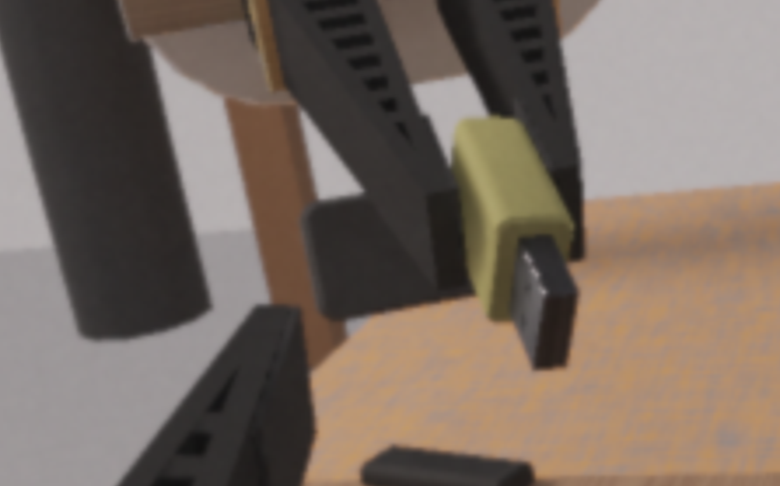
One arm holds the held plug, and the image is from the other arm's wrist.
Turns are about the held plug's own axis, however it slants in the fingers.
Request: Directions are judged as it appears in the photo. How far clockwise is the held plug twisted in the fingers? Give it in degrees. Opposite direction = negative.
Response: +10
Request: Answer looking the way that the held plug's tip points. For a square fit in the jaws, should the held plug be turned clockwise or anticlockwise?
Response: clockwise
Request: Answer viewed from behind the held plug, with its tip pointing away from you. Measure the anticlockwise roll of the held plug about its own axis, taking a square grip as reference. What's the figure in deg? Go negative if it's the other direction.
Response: +10
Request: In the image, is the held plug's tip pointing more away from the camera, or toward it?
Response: toward
